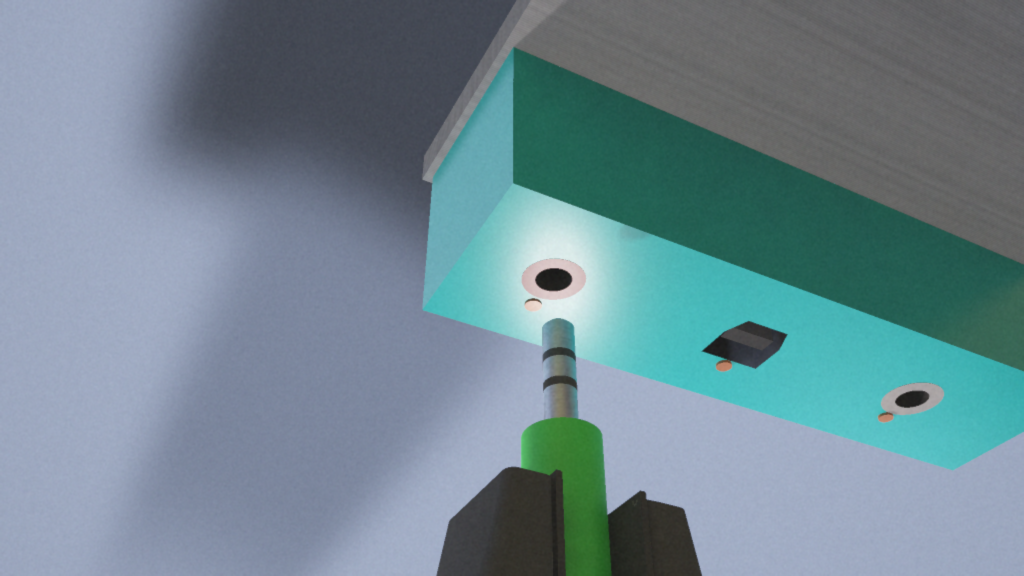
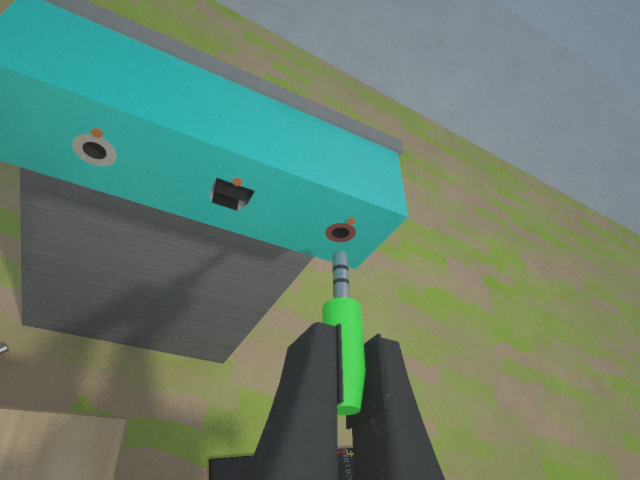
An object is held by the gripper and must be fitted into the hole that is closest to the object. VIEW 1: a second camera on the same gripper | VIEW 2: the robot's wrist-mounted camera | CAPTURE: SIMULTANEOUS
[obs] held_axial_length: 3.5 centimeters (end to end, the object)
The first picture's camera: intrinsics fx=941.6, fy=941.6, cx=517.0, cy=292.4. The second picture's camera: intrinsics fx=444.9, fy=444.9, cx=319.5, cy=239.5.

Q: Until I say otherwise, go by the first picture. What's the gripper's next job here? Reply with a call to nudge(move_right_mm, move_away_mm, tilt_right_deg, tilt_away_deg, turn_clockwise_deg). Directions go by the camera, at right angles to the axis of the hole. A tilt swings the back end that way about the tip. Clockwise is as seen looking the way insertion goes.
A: nudge(-0.3, -0.1, 0, 0, 0)
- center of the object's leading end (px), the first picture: [558, 324]
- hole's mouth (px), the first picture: [553, 279]
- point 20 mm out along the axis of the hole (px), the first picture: [558, 435]
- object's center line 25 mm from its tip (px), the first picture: [565, 543]
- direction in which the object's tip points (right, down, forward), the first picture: [0.00, -0.78, 0.63]
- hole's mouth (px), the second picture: [340, 232]
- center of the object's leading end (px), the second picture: [339, 253]
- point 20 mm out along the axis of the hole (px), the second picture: [343, 306]
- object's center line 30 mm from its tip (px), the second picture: [344, 383]
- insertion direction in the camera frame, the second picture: [0.00, -0.78, 0.62]
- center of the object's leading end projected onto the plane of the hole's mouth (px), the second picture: [339, 232]
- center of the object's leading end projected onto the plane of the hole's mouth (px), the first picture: [556, 279]
